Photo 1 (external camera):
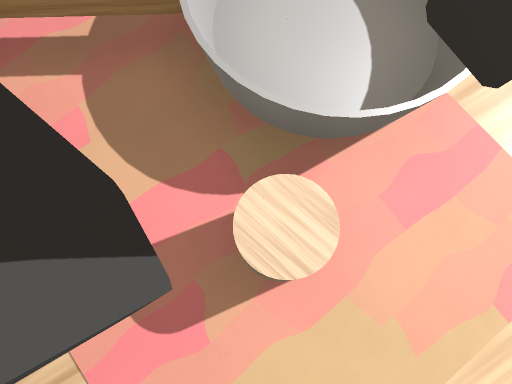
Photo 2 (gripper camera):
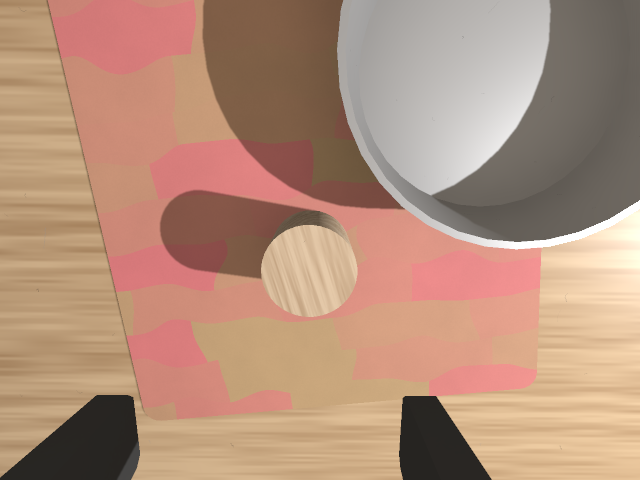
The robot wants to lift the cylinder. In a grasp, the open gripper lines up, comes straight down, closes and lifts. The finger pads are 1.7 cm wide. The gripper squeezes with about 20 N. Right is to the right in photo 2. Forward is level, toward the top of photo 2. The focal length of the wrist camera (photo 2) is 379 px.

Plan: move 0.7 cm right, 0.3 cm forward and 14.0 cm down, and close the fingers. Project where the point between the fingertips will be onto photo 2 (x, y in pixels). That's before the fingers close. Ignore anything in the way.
[311, 248]

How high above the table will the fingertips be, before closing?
0.9 cm

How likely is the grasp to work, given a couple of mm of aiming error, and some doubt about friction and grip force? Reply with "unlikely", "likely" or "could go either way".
likely

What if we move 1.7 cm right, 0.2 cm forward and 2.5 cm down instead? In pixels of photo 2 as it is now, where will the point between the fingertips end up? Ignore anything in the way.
[342, 355]

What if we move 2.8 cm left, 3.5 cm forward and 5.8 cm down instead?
[204, 218]
